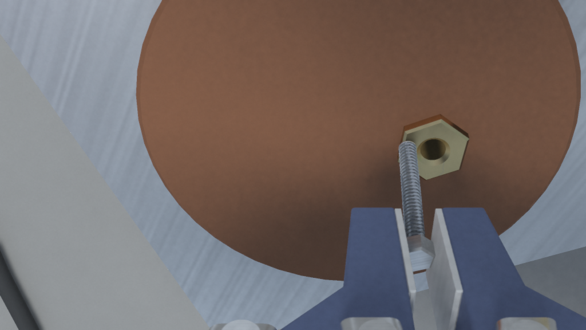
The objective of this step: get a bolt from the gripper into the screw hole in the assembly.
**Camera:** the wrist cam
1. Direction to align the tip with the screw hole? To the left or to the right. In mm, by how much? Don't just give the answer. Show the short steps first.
Tip at (407, 146), screw hole at (433, 152)
Gap along the axis ≈ 0.3 mm
Pushed straight in, it lands at (407, 145)
Its miss has a component of 24.9 px to the left
Scale that way ≈ 6.08 px/mm
Offset = 24.9 / 6.08 = 4.1 mm
Final answer: 4.1 mm right
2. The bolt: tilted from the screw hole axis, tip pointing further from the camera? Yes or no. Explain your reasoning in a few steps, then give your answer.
If it were straight, the bolt would be seen about 33° from end-on
It's seen about 41° from end-on
Its back end leans 41 - 33 = 8° further from the camera, so its tip points nearer to the camera
Final answer: No
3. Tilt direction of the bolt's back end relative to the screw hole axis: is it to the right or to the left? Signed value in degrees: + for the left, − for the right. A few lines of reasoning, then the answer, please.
Tip at (407, 146)
20 mm back along its center line: (414, 236)
If it were straight, that would be at (417, 223)
The difference has a component of 4.6 px to the left
At about 6.99 px/mm, that's 4.6 / 6.99 = 0.7 mm
Its back end leans asin(0.7 / 20) = 2° that way, so its tip points to the right
Final answer: 2
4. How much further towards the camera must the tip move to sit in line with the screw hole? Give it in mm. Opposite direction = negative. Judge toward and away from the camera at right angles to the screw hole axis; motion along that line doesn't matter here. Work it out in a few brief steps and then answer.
Tip at (407, 146), screw hole at (433, 152)
Gap along the axis ≈ 0.3 mm
Pushed straight in, it lands at (407, 145)
Its miss has a component of 10.1 px nearer to the camera
Scale that way ≈ 4.99 px/mm
Offset = 10.1 / 4.99 = 2.0 mm
Final answer: -2.0
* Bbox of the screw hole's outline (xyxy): [420, 141, 446, 162]
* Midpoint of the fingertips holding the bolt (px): (413, 241)
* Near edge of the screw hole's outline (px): (431, 141)
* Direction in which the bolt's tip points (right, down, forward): [0.06, -0.67, 0.74]
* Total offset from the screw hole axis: 4.6 mm
